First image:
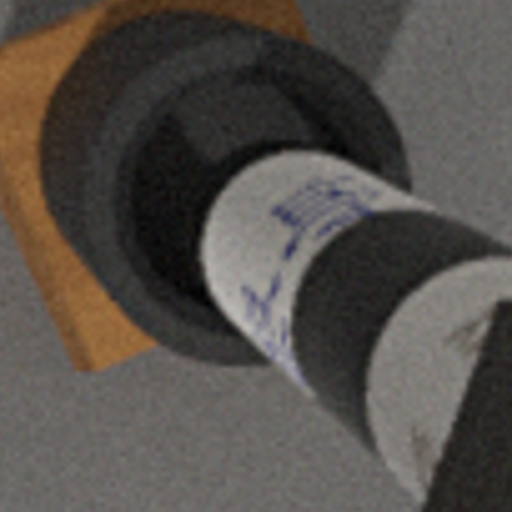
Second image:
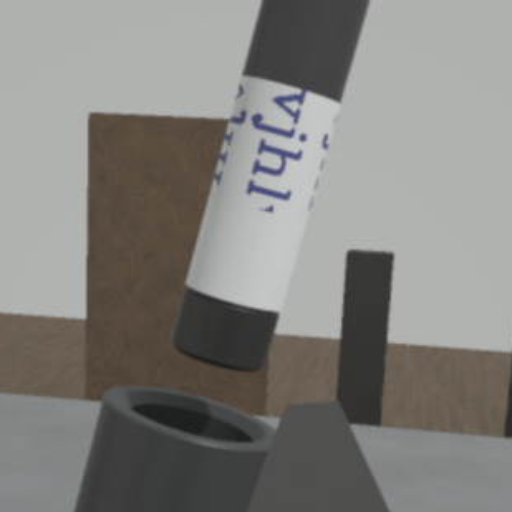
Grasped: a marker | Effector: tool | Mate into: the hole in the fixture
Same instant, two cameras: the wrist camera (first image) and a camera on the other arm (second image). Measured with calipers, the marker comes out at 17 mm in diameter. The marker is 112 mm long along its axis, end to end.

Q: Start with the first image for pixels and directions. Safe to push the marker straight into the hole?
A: Yes. It's lined up and straight, so slide it straight in.
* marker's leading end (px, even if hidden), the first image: (273, 230)
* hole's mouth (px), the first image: (250, 202)
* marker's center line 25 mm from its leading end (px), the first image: (335, 274)
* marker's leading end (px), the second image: (216, 358)
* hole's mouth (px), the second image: (194, 415)
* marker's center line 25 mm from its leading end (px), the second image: (255, 218)
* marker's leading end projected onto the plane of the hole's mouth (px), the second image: (200, 417)
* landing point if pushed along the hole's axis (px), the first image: (250, 213)
